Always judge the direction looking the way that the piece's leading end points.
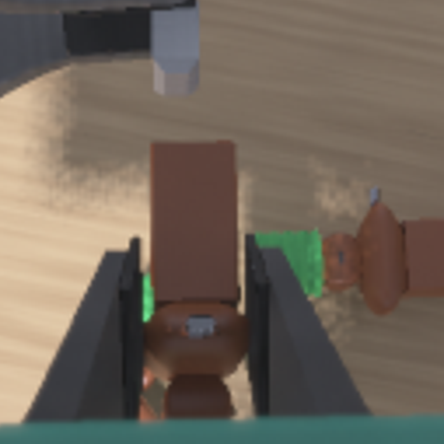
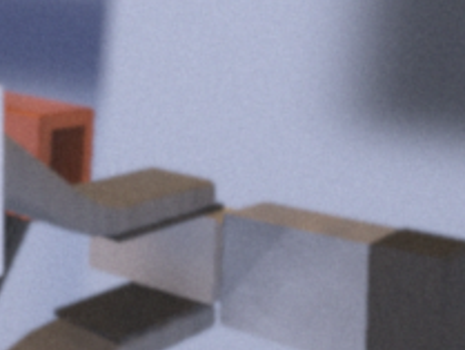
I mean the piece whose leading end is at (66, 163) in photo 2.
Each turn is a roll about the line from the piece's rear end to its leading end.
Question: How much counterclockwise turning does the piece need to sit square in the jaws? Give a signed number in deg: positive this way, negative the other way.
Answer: 3
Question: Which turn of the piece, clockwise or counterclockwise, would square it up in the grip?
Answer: Counterclockwise
